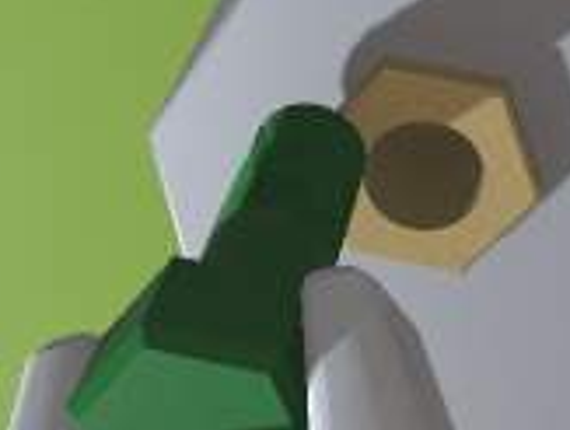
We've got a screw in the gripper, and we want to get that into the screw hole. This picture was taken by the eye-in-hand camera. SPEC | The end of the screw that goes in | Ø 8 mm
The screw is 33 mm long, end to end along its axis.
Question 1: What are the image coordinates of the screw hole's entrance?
(423, 176)

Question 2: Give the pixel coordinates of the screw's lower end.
(311, 152)

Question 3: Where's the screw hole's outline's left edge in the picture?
(363, 164)

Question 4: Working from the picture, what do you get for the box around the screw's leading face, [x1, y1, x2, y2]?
[256, 102, 366, 202]

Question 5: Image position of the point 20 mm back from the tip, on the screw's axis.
(249, 309)

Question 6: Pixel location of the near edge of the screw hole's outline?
(435, 122)

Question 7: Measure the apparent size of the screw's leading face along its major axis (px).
112

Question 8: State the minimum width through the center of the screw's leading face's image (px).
98

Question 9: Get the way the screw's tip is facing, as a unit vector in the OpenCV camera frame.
[0.22, -0.48, 0.85]

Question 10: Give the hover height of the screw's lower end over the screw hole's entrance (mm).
1.3

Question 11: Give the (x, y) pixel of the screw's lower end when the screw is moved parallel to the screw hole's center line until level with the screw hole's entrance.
(313, 145)

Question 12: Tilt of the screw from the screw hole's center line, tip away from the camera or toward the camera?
Toward

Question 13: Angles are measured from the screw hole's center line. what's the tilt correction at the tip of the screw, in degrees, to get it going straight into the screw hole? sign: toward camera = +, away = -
-3°

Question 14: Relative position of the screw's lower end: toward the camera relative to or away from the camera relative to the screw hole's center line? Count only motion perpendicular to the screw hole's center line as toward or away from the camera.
Toward

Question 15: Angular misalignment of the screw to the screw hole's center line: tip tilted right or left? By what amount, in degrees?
3 deg right

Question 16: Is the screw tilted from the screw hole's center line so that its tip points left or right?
Right
